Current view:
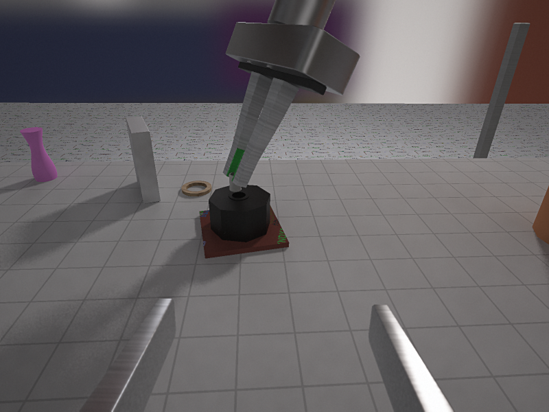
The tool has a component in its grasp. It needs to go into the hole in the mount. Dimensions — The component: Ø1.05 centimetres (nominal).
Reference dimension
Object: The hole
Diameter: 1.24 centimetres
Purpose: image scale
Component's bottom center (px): [235, 189]
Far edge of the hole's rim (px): [238, 191]
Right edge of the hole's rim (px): [245, 194]
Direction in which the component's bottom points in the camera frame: [-0.02, 0.88, 0.47]
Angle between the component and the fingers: 25°
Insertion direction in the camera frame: [-0.02, 0.88, 0.47]
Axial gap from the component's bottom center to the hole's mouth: 4.8 mm
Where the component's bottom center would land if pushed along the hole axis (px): [235, 194]
